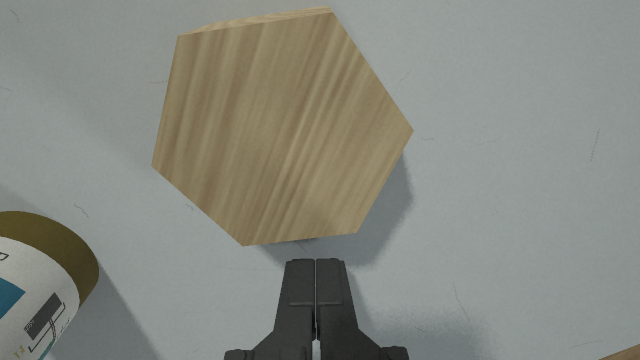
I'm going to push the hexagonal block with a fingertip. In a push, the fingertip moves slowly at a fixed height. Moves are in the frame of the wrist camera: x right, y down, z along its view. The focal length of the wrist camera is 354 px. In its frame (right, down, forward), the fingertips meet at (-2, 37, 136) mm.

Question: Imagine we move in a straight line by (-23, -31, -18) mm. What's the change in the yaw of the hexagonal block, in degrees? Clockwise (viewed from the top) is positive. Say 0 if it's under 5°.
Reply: 19
